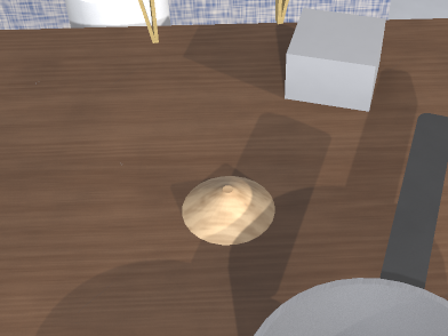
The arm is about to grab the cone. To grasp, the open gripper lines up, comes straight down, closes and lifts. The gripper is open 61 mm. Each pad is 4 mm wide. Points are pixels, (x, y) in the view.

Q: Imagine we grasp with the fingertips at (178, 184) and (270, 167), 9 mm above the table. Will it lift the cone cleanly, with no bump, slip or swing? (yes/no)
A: no
